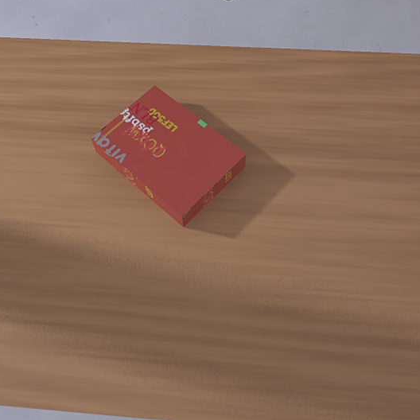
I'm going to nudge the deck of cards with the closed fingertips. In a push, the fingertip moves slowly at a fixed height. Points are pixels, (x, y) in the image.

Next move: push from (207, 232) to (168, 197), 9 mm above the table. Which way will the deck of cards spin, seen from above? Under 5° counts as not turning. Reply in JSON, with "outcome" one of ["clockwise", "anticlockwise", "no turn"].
{"outcome": "clockwise"}
